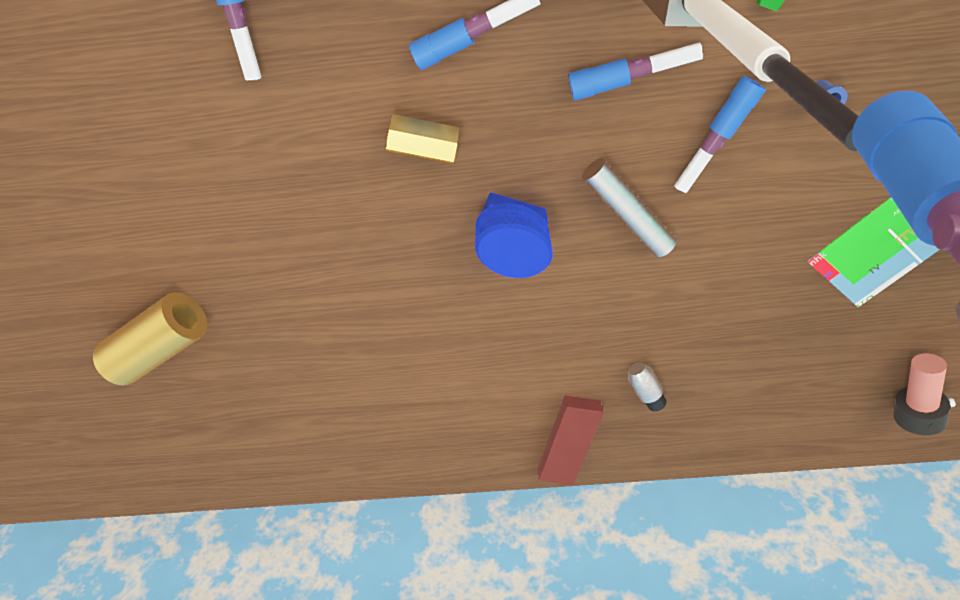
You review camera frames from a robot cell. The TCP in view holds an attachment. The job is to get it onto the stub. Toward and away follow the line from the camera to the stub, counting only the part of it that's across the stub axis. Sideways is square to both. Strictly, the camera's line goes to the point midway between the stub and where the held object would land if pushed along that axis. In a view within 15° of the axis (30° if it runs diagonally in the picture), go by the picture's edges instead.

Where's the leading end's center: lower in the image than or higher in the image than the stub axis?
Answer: higher
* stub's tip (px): [860, 137]
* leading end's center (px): [892, 125]
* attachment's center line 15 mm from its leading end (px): [923, 166]
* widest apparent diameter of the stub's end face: 33 px
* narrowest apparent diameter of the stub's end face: 23 px
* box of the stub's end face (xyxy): [845, 124, 875, 151]
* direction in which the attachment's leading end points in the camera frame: [0.09, -0.66, 0.74]
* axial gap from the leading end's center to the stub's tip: 8.2 mm
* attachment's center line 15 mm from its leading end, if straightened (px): [936, 158]
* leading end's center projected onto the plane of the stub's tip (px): [871, 109]
